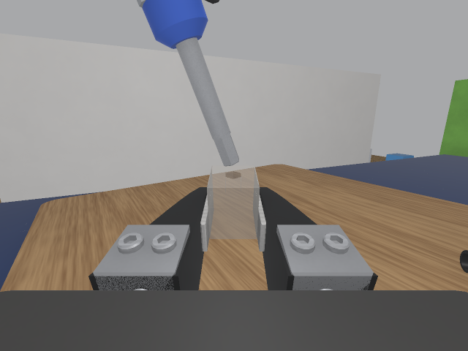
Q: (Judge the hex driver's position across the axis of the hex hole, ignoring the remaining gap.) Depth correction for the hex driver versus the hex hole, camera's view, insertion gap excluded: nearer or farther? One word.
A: farther

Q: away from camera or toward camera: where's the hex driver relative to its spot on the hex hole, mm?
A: toward camera, 9 mm

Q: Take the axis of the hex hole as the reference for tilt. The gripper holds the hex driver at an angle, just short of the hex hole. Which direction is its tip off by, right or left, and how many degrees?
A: Right, 19 degrees

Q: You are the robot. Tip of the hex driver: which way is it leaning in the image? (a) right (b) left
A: a

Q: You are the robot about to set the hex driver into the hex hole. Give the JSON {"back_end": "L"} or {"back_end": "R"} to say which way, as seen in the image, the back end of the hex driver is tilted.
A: {"back_end": "L"}
